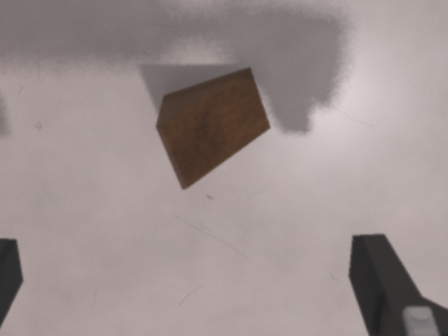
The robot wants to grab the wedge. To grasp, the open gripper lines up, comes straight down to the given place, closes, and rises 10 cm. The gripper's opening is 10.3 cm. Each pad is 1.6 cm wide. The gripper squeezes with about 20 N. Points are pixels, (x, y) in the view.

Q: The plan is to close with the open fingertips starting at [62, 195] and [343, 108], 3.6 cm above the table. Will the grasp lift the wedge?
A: No
